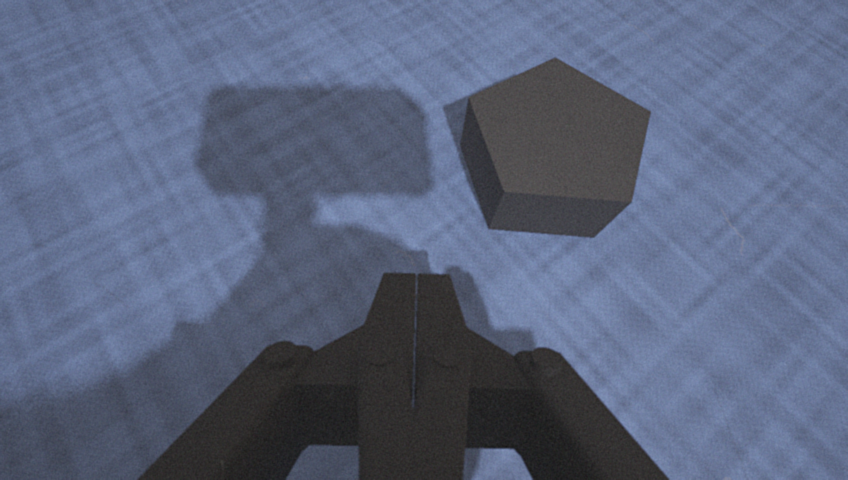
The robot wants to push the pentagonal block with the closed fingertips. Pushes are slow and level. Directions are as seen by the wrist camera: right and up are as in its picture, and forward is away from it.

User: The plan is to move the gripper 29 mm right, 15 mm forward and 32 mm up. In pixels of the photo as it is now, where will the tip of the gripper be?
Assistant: (526, 173)

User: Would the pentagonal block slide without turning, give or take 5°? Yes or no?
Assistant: Yes

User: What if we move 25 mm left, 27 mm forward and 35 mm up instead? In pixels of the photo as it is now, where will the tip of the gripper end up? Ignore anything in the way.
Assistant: (336, 170)
